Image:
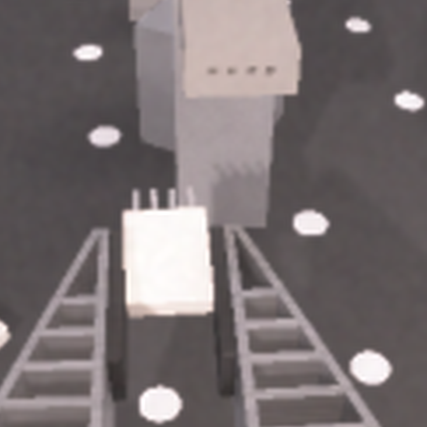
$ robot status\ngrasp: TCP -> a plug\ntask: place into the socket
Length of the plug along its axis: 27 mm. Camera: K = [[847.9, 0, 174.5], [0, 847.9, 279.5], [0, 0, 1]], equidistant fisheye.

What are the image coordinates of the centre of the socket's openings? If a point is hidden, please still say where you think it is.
[242, 72]
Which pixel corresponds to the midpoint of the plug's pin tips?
[162, 191]
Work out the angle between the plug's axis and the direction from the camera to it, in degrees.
47.7°
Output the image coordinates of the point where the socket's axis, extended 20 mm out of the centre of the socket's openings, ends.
[253, 138]
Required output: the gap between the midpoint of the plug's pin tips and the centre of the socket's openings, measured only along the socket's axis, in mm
7.8 mm
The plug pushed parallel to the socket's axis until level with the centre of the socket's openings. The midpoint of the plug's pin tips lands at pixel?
[161, 165]
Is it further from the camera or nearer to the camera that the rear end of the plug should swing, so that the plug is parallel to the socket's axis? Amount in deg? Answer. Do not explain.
Nearer, 6.7°
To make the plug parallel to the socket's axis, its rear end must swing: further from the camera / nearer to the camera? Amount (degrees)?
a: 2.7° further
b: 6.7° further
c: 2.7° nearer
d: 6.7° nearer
d
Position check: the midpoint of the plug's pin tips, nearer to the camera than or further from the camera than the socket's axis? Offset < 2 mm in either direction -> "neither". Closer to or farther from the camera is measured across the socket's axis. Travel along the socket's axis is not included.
Further
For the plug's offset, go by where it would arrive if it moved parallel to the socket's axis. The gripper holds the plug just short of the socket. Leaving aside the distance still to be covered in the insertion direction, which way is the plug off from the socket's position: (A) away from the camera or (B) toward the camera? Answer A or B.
A
